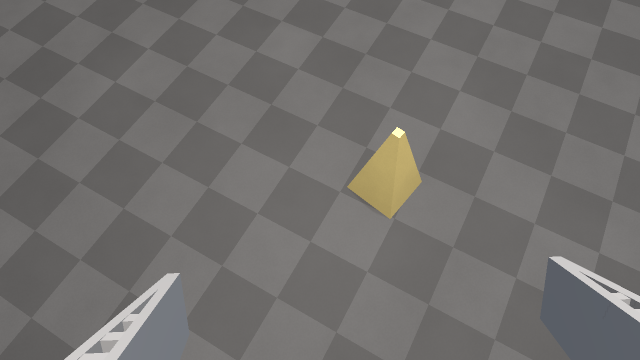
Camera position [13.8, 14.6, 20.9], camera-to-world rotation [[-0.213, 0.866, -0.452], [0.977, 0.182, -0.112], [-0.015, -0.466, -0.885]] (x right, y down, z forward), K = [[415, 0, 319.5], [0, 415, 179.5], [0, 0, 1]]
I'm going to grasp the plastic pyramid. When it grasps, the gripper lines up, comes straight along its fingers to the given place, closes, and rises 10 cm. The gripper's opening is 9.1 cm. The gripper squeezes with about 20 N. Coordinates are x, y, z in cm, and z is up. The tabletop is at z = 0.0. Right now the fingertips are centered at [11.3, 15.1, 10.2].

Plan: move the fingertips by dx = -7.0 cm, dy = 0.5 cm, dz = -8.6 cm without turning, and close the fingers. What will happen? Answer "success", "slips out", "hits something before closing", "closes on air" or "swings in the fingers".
slips out

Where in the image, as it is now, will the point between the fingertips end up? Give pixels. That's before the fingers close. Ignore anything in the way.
[383, 199]

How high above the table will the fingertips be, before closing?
1.6 cm

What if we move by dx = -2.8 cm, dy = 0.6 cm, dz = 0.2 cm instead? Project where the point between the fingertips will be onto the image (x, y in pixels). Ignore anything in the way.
[403, 200]

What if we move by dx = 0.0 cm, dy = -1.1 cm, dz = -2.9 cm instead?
[323, 309]

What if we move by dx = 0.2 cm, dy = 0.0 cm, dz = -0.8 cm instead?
[361, 309]

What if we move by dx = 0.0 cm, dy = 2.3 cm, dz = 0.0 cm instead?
[455, 316]

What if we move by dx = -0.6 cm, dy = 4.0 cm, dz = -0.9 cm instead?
[512, 314]

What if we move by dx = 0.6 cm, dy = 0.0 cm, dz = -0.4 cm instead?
[359, 324]

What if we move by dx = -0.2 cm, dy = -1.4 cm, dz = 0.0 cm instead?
[312, 277]

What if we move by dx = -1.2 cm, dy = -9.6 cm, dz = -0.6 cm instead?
[59, 194]
